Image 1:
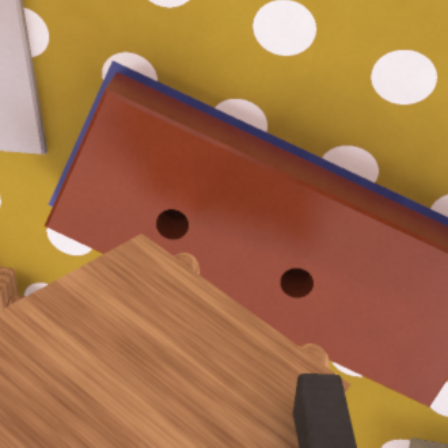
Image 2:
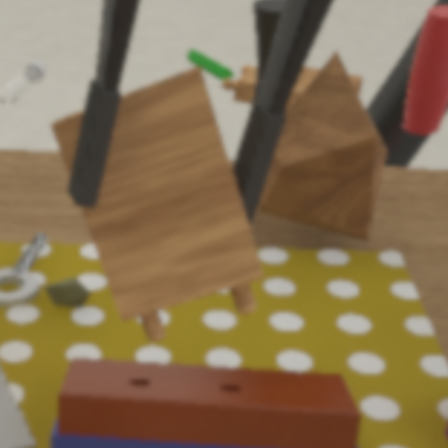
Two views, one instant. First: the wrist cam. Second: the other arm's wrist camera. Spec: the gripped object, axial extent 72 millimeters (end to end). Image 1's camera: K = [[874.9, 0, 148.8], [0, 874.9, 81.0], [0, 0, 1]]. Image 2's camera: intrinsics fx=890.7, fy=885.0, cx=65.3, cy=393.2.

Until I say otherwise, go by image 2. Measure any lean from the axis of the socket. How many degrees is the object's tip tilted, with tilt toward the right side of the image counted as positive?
22°
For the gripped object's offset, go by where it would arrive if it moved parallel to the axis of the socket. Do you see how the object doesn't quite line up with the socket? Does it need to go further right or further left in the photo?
It needs to go further left.
